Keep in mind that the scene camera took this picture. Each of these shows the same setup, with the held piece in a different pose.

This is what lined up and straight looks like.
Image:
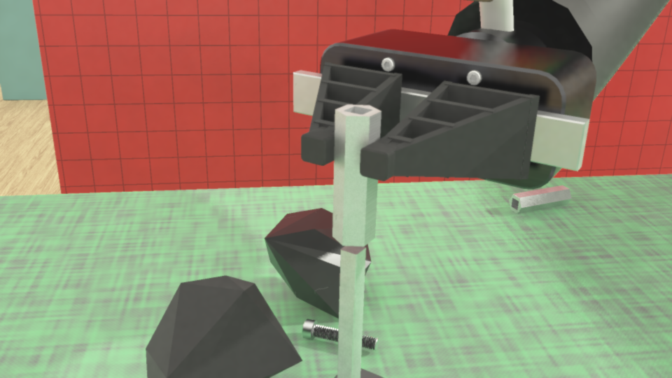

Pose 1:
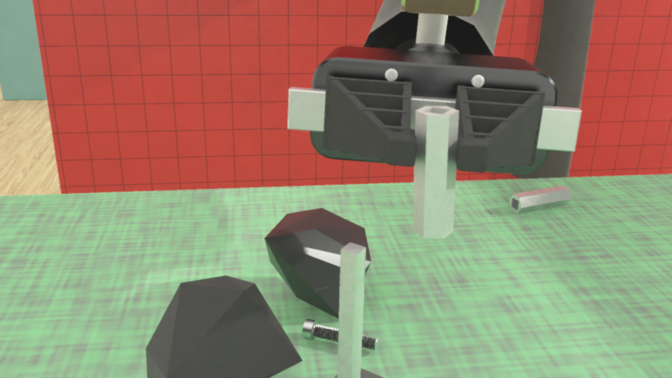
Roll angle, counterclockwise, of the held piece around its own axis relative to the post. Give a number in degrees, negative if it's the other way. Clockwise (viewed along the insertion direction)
-3
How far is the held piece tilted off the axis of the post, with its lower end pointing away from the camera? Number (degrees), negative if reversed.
-1
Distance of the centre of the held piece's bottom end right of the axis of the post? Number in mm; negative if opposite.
26
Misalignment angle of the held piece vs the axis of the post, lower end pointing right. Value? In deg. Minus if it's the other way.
2
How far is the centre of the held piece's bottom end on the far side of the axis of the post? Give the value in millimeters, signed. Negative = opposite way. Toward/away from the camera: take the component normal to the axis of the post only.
16
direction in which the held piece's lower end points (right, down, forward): [0.02, 0.93, 0.36]

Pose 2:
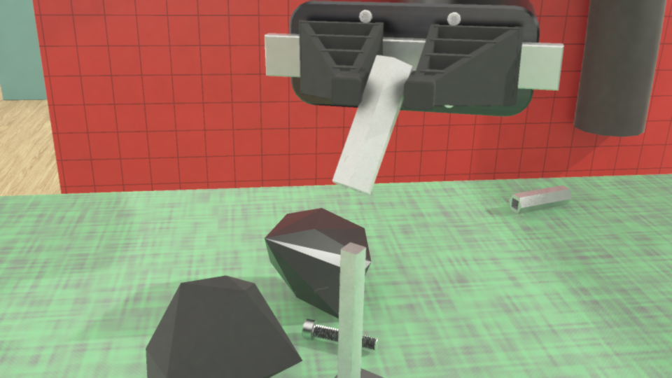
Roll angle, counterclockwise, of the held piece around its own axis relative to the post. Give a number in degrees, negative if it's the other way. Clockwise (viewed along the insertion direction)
19
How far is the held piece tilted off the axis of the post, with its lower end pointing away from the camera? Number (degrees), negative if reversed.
-25
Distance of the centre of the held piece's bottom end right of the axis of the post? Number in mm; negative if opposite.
-1
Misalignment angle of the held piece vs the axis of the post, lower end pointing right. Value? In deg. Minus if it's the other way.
-17
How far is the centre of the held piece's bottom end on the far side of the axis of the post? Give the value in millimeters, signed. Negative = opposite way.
4
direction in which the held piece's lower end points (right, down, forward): [-0.33, 0.94, -0.04]

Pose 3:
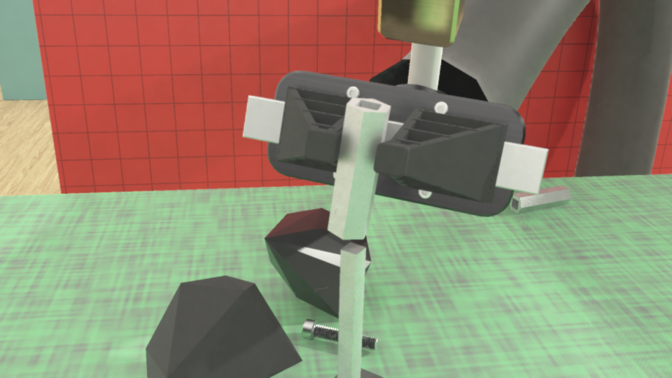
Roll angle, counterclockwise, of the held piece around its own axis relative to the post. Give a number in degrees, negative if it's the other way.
18
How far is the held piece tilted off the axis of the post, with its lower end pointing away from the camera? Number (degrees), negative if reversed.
3
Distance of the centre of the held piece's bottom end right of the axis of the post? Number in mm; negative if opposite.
-2
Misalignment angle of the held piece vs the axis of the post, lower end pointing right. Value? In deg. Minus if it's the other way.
-7
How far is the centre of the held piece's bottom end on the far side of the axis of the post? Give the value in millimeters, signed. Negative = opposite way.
0
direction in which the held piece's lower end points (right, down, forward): [-0.14, 0.90, 0.42]
